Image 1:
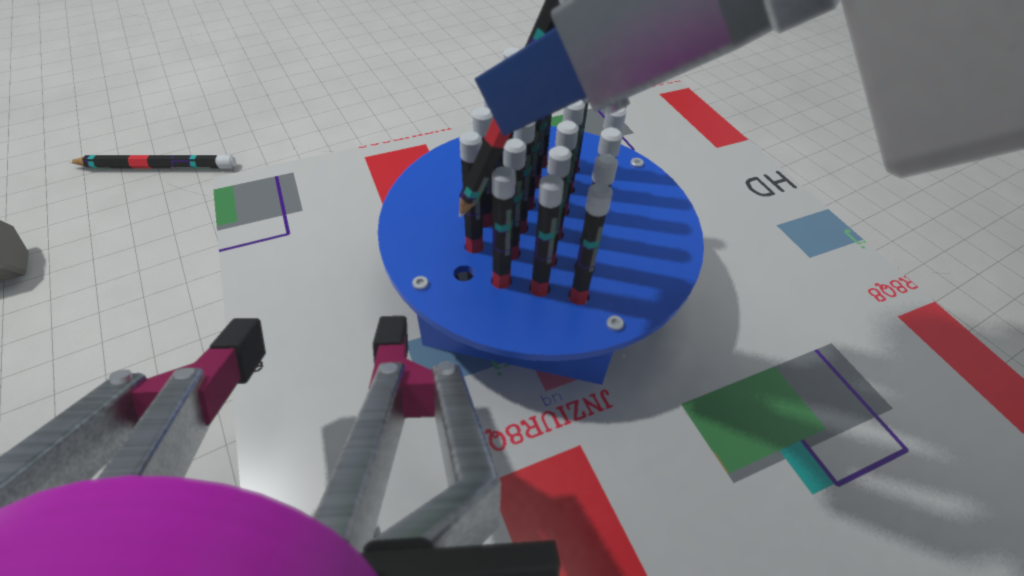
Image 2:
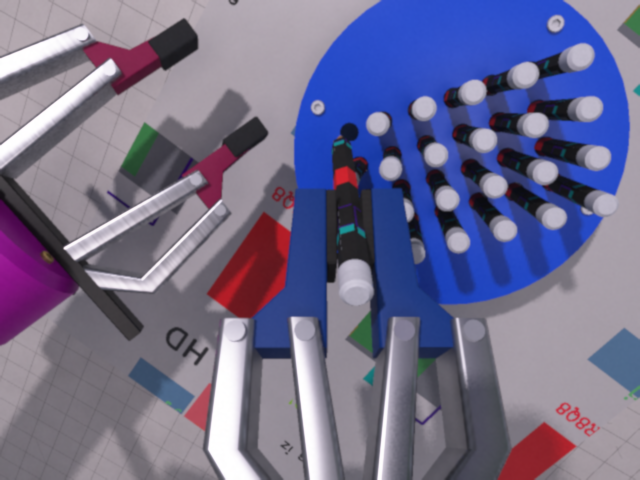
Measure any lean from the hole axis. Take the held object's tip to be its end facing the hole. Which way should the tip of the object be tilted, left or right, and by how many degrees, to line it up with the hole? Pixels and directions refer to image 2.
Right, 9 degrees

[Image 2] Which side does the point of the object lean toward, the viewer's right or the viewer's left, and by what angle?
The viewer's left, 9°

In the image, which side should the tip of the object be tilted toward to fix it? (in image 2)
Right

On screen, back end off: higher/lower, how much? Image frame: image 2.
Lower, 18°
